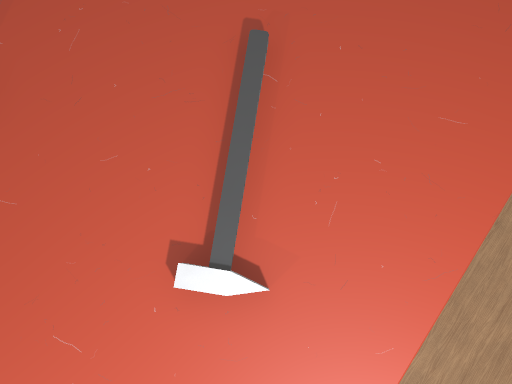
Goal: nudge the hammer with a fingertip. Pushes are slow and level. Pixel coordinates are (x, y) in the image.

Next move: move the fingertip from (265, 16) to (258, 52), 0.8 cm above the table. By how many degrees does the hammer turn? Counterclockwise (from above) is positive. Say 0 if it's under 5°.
0
